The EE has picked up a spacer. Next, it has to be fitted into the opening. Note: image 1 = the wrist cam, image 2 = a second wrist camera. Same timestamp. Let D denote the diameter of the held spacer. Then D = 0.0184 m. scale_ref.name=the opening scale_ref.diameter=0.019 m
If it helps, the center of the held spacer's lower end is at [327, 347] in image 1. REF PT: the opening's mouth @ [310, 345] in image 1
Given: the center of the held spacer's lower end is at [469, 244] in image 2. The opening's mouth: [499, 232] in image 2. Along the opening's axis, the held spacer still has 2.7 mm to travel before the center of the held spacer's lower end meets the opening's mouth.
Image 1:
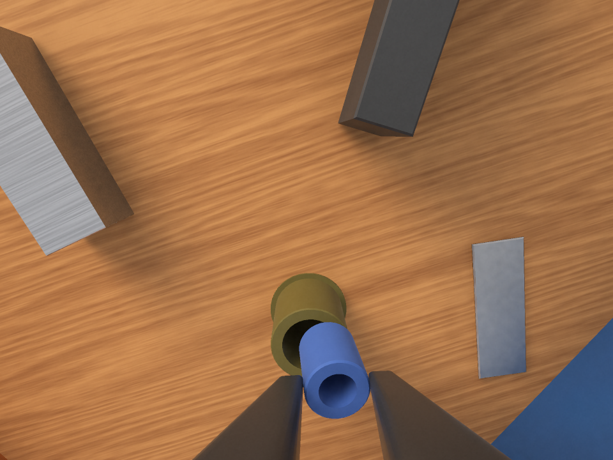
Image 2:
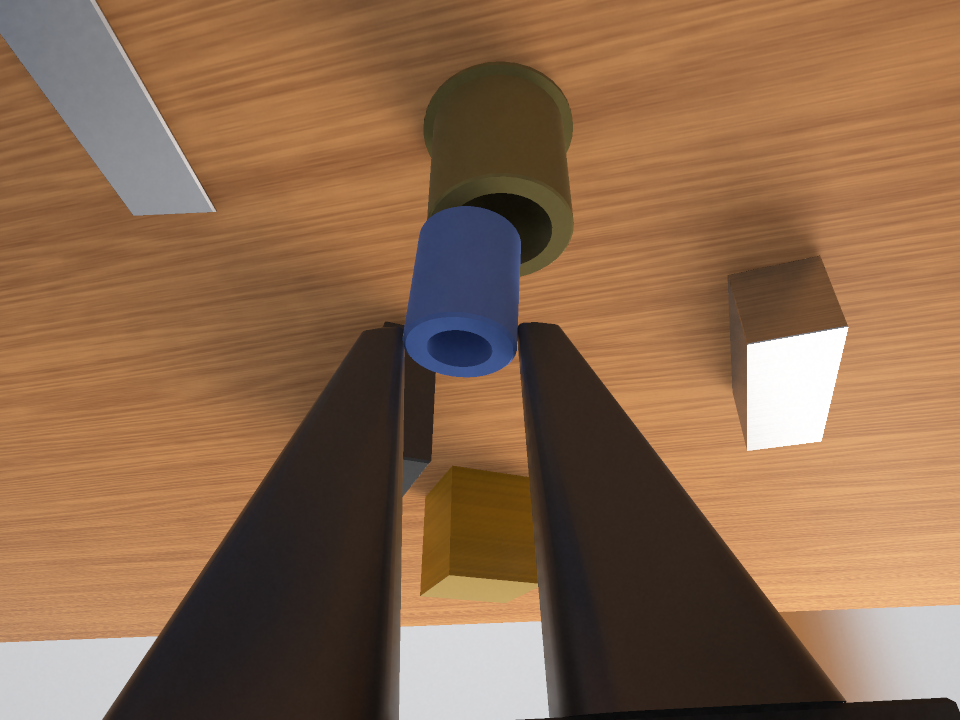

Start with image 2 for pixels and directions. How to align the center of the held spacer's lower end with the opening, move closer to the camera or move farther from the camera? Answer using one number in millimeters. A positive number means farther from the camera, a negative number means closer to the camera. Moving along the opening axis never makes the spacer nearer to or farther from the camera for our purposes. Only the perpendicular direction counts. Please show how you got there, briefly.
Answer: Image 2: leading end at [469, 244], opening at [499, 232]
Image 1: leading end at [327, 347], opening at [310, 345]
Let g be the gap along the axis, d the offset away from image 2's camera, and s the offset to the right in image 2
s ≈ -5.4 mm
In image 2 it looks 1.9 mm out along the axis: 0.72 g + 0.7 d + 0.02 s = 1.9
In image 1 it looks 1.0 mm out along the axis: 0.5 g - 0.86 d + 0.04 s = 1.0
Solving: g = 2.7 mm, d = 0.1 mm
Answer: -0.1
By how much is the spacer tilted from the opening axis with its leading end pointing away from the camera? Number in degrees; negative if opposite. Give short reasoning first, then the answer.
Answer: If it were straight, the spacer would be seen about 47° from end-on
It's seen about 47° from end-on
Its tail end leans 47 - 47 = 0°
Answer: 0
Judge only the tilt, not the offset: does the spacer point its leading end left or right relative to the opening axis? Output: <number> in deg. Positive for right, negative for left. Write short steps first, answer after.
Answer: Leading end at [469, 244]
20 mm back along its center line: [460, 335]
If it were straight, that would be at [468, 335]
The difference has a component of 7.7 px left
At about 6.16 px/mm, that's 7.7 / 6.16 = 1.2 mm
Its tail end leans asin(1.2 / 20) = 3° that way, so its leading end points right
Answer: 3
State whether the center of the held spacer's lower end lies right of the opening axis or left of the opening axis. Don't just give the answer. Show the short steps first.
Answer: Leading end at [469, 244], opening at [499, 232]
Gap along the axis ≈ 2.7 mm
Pushed straight in, it lands at [470, 233]
Its miss has a component of 29.9 px left
Scale that way ≈ 5.49 px/mm
Offset = 29.9 / 5.49 = 5.4 mm
Answer: Left
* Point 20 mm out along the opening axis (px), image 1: [312, 381]
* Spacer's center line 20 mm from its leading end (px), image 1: [336, 385]
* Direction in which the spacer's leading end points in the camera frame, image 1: [-0.08, -0.23, 0.97]
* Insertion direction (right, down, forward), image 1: [-0.02, -0.24, 0.97]
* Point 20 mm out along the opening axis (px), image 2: [501, 321]
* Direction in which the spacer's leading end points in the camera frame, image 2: [0.07, -0.84, 0.54]
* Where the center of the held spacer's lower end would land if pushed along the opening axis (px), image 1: [326, 343]
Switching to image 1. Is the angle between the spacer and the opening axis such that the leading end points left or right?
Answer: Left
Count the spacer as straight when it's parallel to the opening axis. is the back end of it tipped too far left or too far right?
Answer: right
